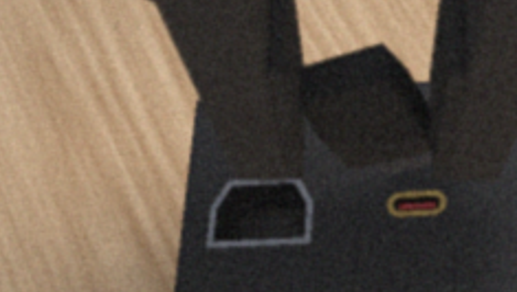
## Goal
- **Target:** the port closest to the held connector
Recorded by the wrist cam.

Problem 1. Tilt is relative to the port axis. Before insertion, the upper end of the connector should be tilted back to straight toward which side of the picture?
Right
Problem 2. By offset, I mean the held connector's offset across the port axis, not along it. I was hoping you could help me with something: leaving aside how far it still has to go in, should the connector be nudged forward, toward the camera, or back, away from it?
forward
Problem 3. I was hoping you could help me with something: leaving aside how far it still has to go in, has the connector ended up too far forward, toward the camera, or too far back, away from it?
back
